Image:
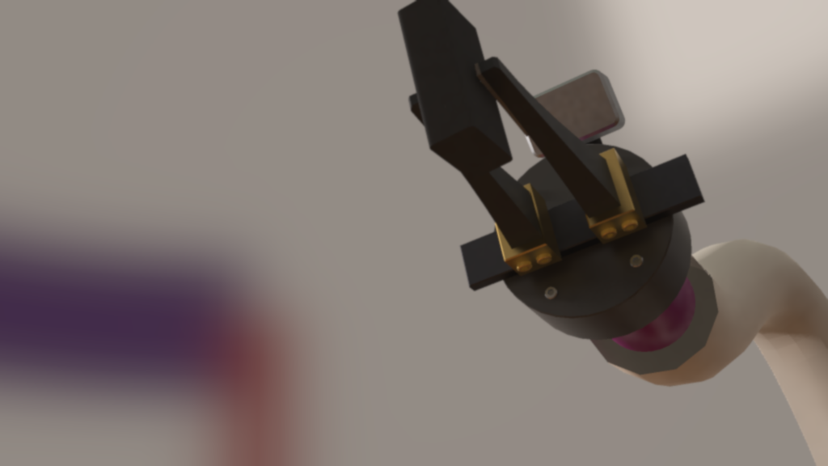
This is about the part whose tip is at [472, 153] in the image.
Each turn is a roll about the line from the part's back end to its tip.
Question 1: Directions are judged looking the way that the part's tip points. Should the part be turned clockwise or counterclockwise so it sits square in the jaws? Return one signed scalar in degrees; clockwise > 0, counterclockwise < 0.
-4

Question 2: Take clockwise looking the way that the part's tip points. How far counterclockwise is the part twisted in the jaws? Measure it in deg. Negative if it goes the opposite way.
-4

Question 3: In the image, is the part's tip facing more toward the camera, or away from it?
toward
